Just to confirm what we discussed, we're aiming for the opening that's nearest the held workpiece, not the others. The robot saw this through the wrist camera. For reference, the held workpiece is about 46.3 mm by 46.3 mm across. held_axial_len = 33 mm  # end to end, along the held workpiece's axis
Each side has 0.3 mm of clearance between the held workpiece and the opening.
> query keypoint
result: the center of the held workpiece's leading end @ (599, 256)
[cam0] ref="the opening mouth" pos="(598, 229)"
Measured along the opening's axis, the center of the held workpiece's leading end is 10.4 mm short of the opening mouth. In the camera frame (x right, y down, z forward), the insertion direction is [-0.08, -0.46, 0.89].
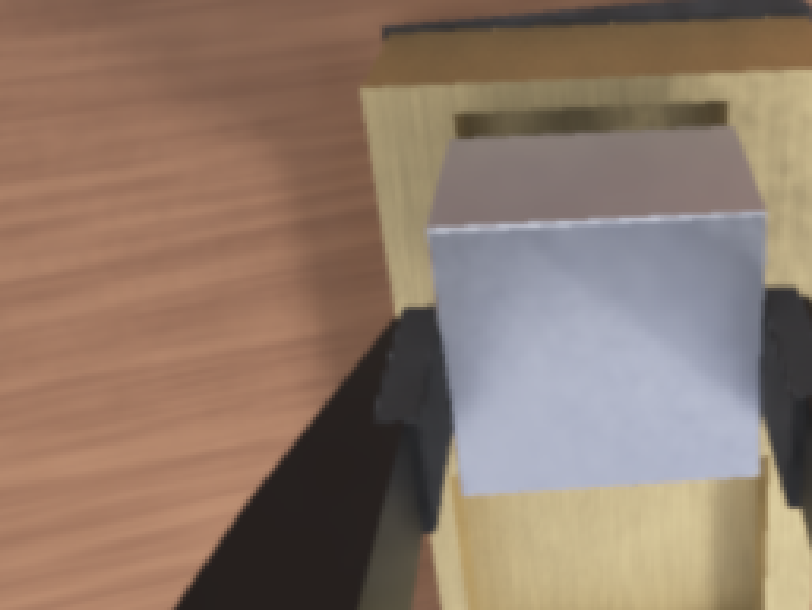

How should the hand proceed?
It's lined up and straight, so guide it straight in.
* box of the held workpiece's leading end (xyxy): [449, 125, 734, 376]
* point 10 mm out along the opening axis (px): (599, 255)
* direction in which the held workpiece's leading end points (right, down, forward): [-0.08, -0.46, 0.89]
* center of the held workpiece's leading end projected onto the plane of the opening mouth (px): (598, 229)
